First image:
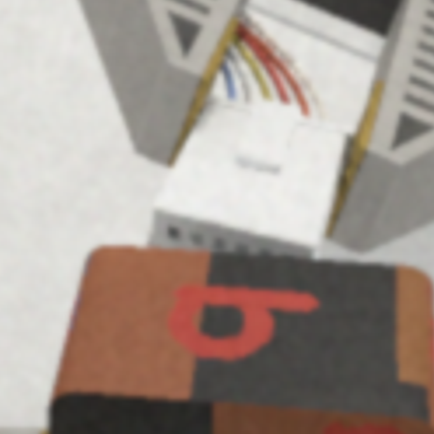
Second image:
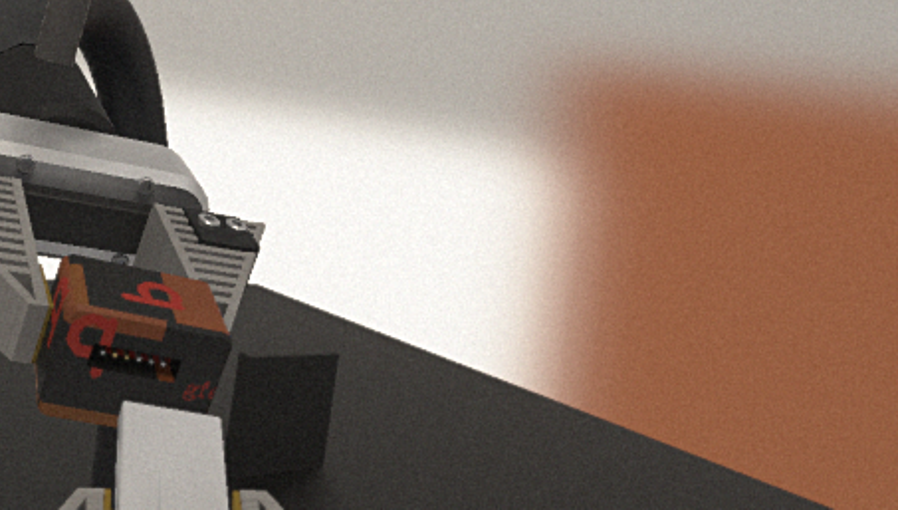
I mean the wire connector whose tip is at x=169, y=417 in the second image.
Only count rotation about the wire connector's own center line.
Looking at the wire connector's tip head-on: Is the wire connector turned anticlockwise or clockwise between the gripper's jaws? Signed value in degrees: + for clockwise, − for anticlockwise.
-12.0

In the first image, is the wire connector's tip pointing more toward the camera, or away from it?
Toward

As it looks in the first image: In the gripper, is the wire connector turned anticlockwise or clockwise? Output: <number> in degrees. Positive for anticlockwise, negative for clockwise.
12.0

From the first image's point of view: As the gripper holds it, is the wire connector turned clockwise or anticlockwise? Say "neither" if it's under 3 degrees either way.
Anticlockwise
